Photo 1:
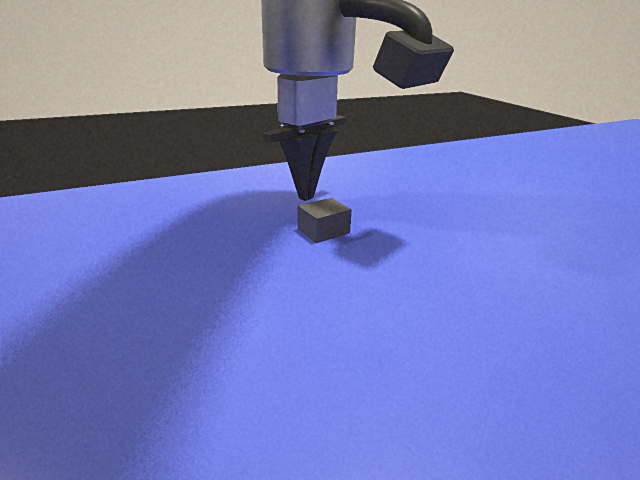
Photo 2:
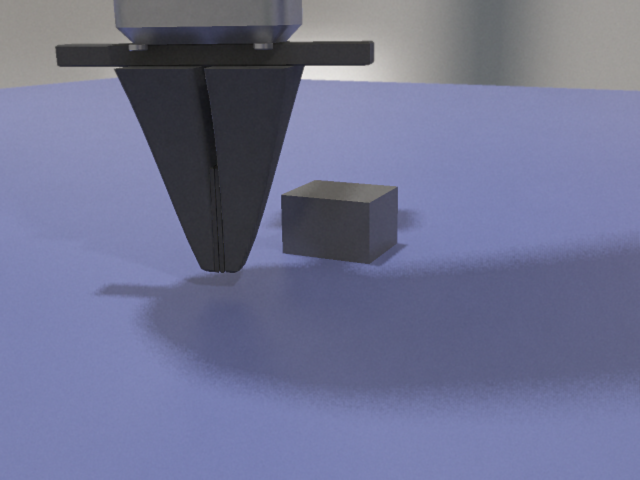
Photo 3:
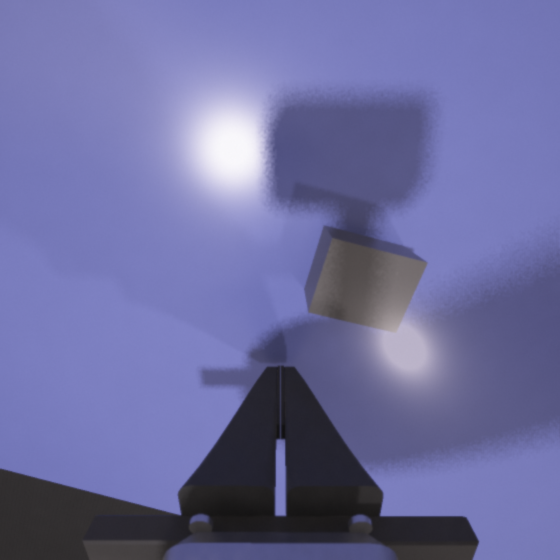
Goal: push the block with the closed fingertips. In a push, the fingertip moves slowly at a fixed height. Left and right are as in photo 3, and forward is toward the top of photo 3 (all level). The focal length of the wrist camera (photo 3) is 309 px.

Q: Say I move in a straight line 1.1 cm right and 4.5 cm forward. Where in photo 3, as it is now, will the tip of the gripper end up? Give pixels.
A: (311, 271)

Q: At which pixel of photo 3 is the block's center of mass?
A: (358, 277)

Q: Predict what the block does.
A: It slides, and turns clockwise by about 30° (seen from above).
